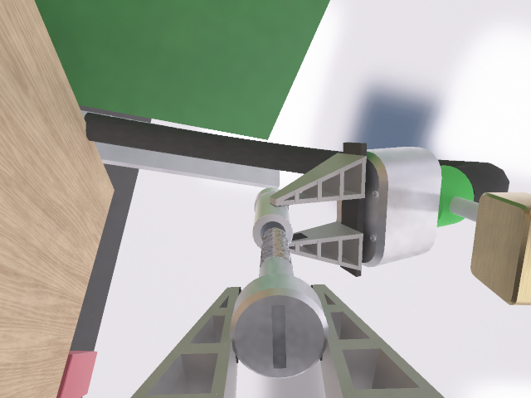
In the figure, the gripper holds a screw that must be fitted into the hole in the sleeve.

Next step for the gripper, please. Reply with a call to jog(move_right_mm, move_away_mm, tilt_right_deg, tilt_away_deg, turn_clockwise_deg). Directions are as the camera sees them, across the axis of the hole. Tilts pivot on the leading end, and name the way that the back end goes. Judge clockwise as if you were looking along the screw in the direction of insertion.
jog(-0.9, -1.9, 0, 4, 0)
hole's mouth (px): x=272, y=233
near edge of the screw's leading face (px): x=274, y=228
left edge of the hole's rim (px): x=260, y=234
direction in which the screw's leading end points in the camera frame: [0.02, -0.16, 0.99]
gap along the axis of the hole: 6 mm
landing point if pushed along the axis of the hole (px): x=274, y=236
